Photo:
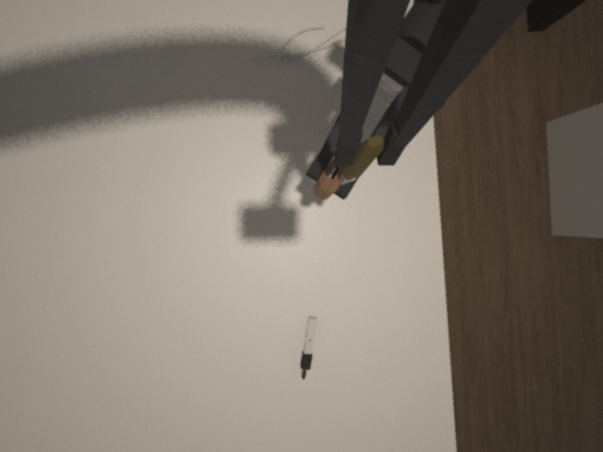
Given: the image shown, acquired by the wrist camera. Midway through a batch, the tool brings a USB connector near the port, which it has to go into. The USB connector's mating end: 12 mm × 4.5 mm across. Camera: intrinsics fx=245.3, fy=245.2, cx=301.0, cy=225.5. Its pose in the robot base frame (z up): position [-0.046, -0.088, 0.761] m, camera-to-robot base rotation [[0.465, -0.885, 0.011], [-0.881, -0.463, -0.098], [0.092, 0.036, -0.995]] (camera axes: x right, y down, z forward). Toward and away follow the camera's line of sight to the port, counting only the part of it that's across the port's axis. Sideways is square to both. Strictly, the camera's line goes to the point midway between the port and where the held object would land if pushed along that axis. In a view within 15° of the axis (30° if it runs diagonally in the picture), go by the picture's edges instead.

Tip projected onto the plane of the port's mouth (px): (346, 180)
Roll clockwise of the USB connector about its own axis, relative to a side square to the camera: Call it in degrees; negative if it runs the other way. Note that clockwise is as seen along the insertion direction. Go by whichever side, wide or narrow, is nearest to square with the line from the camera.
30.3
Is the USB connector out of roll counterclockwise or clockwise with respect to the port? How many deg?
Clockwise, 35.4°
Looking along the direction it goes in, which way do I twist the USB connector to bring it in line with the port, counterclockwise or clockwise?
Twist it 35.4° counterclockwise.
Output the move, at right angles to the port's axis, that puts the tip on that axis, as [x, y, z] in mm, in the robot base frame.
[1.2, 11.2, -0.4]
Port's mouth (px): (334, 172)
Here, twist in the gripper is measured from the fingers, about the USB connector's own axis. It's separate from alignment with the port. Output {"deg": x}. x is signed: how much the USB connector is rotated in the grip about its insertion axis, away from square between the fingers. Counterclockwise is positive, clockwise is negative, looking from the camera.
{"deg": 22.6}
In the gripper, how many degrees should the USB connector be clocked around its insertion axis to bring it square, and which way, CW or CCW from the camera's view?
22.6° CW
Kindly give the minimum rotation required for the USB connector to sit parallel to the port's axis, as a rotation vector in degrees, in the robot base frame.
[5, 3, -2]
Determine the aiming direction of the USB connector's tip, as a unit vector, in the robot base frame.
[-0.25, -0.09, -0.96]
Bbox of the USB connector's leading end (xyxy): [338, 174, 355, 185]
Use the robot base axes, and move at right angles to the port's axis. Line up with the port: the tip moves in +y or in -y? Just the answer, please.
+y
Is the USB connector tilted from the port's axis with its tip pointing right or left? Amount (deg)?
Right, 4.2°
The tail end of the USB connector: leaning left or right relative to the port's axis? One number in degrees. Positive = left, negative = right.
4.2
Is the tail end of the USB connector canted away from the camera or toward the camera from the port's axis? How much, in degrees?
Toward, 4.5°
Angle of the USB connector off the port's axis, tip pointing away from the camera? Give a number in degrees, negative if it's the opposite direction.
4.5
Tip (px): (347, 179)
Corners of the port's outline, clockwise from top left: (335, 164), (340, 168), (333, 180), (327, 176)
